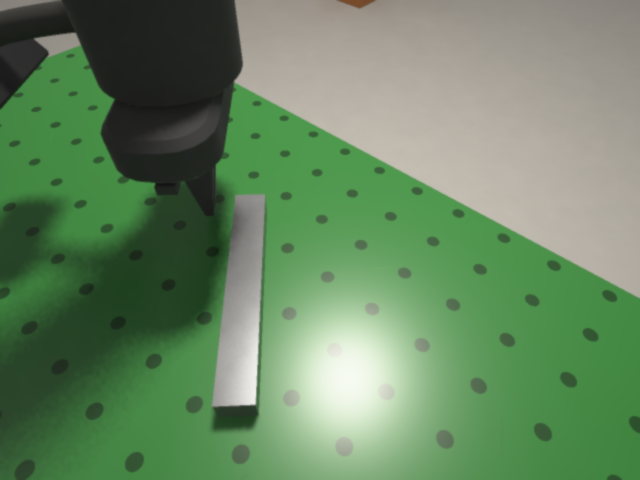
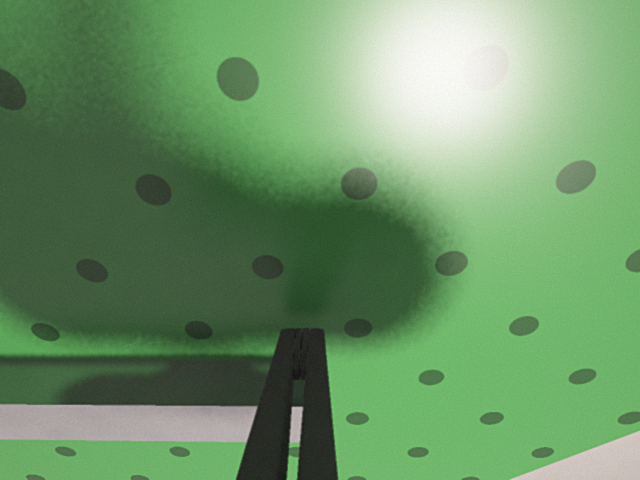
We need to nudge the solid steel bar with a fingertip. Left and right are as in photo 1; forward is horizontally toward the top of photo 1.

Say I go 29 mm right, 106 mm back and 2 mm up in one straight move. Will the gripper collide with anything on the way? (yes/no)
yes
